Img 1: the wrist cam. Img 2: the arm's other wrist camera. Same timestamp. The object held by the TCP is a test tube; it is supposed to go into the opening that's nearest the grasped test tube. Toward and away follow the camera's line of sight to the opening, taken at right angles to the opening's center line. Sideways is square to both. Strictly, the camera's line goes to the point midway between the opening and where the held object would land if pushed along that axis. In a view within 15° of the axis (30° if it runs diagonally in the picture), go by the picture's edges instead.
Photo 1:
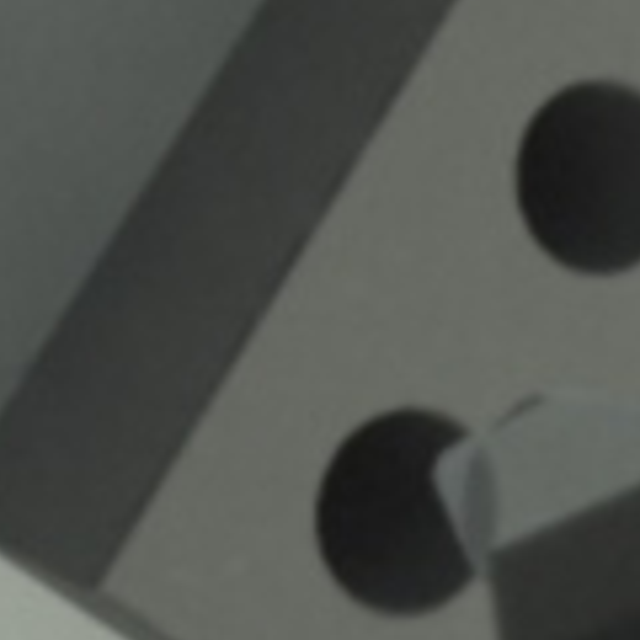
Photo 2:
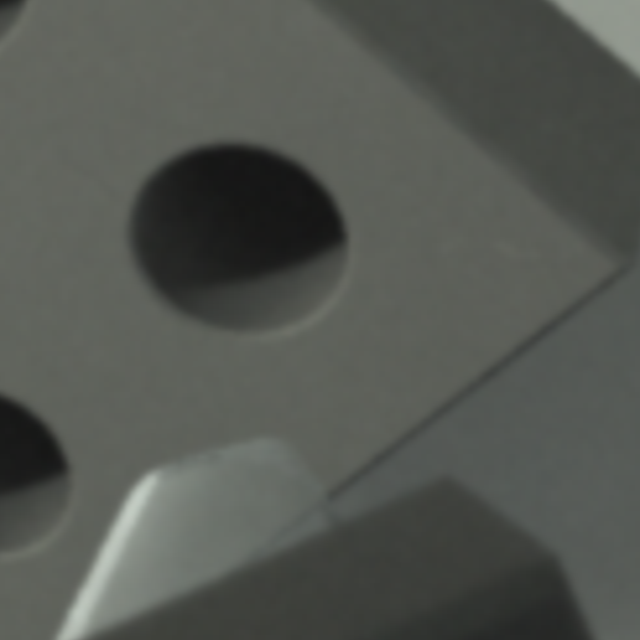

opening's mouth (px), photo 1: (406, 511)
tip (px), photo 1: (458, 473)
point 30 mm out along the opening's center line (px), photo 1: (632, 588)
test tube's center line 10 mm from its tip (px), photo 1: (537, 498)
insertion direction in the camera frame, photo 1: [-0.43, 0.07, 0.90]
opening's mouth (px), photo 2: (238, 242)
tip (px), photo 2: (273, 462)
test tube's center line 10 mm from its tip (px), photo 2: (242, 535)
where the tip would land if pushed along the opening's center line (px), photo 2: (324, 336)
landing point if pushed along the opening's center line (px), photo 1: (324, 433)
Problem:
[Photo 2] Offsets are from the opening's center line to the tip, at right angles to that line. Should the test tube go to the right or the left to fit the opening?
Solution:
It should go to the left.
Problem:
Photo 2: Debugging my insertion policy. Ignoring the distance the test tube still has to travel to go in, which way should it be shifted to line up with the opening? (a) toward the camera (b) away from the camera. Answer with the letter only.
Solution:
a
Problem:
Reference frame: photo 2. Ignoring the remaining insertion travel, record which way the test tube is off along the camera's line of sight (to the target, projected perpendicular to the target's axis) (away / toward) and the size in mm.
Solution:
Away, 4 mm
